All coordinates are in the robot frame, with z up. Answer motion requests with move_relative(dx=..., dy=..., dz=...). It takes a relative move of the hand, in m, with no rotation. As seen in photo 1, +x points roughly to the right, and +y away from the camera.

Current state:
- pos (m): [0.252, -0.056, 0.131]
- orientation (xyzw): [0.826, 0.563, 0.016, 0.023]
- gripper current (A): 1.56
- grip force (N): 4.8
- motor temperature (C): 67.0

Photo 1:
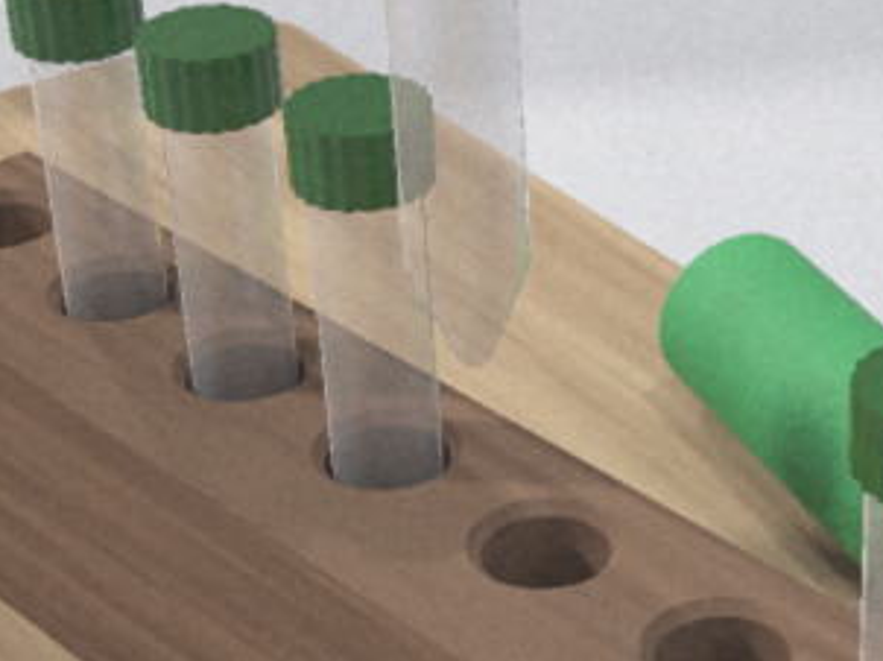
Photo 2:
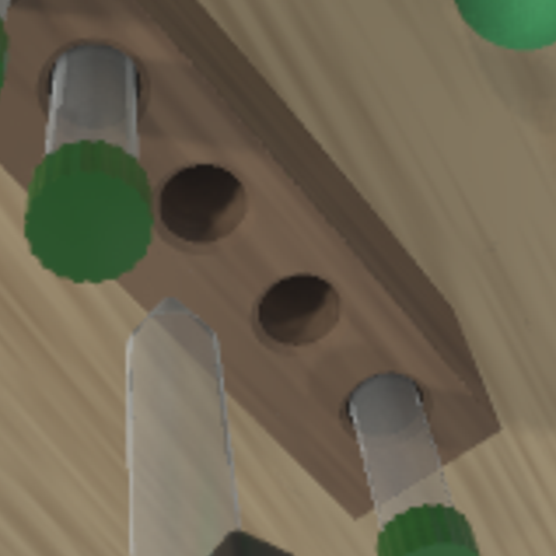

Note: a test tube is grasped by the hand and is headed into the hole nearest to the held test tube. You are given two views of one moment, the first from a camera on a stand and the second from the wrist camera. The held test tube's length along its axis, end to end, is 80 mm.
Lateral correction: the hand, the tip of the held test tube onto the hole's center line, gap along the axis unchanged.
move_relative(dx=0.006, dy=0.004, dz=0.000)

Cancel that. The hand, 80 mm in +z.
move_relative(dx=0.000, dy=0.000, dz=0.080)
